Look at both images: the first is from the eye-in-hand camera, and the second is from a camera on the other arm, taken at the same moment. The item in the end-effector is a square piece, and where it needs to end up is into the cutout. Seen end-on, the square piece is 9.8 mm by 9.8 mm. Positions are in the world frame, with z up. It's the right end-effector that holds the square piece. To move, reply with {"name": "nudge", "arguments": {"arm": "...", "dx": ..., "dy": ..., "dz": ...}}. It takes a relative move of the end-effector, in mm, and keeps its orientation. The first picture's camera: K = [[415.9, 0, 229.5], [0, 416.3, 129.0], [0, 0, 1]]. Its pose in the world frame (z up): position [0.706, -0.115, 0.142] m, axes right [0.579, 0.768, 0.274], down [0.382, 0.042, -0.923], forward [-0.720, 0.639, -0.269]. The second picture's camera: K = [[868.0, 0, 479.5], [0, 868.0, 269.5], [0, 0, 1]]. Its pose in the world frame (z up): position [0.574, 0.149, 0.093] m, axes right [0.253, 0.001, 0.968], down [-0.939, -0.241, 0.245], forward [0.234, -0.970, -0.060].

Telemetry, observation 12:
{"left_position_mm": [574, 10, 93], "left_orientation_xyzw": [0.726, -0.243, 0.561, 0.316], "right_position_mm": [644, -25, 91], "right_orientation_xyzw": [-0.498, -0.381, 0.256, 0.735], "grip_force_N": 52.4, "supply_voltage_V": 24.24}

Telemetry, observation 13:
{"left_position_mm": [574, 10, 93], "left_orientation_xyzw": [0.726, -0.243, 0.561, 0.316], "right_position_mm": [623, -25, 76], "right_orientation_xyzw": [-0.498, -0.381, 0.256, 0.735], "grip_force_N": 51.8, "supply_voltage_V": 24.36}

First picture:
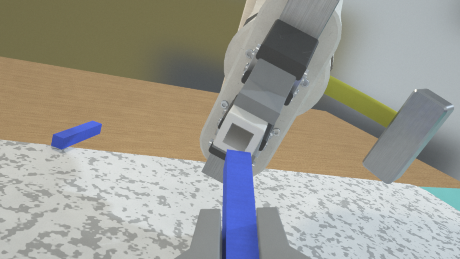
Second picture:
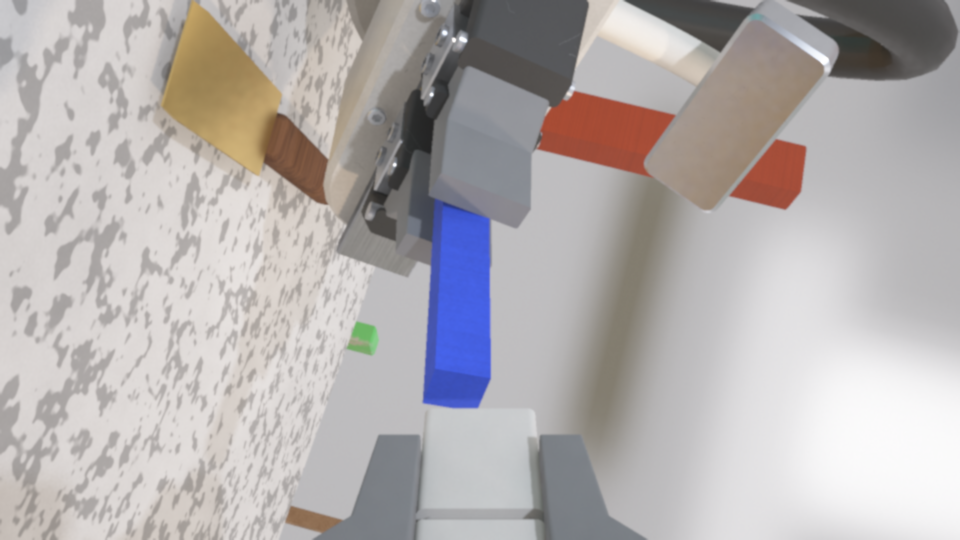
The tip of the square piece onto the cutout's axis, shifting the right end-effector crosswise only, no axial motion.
{"name": "nudge", "arguments": {"arm": "right", "dx": -2, "dy": -3, "dz": 5}}
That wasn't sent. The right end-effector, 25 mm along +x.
{"name": "nudge", "arguments": {"arm": "right", "dx": 25, "dy": 0, "dz": 0}}
